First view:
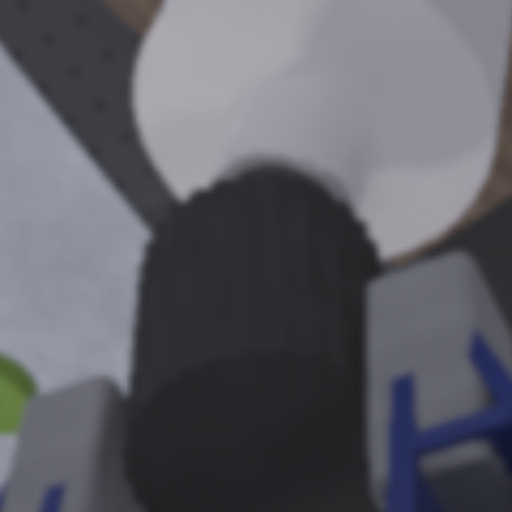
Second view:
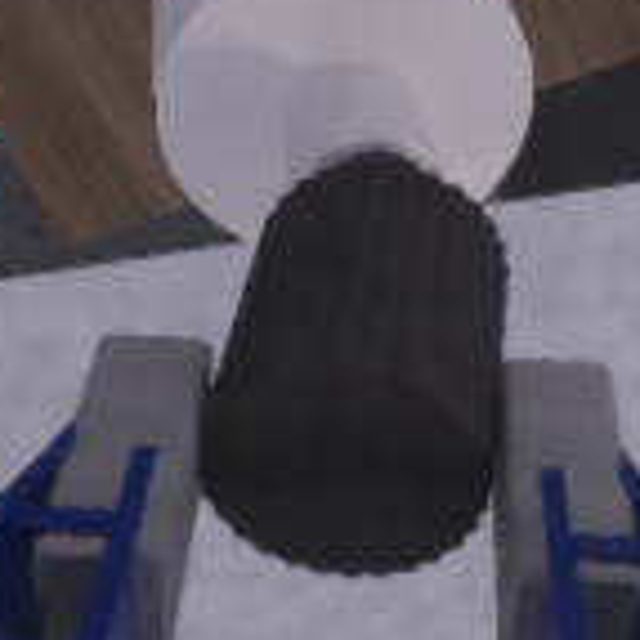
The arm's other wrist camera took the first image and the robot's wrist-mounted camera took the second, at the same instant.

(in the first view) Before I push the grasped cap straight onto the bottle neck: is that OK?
No. Tilt the grasped cap's back end 11° left and 10° away from the camera, pivoting on its leading end. Then guide it straight on.
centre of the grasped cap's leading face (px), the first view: (260, 278)
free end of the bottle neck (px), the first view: (279, 216)
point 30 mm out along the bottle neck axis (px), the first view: (206, 439)
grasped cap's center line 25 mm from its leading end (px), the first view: (267, 458)
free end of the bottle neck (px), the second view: (370, 204)
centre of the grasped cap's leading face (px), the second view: (383, 264)
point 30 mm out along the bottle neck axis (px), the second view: (421, 433)
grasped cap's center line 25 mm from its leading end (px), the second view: (343, 471)
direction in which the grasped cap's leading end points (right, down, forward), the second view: [0.07, -0.56, 0.83]
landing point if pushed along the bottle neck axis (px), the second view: (369, 202)
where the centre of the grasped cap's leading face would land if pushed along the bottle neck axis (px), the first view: (281, 217)
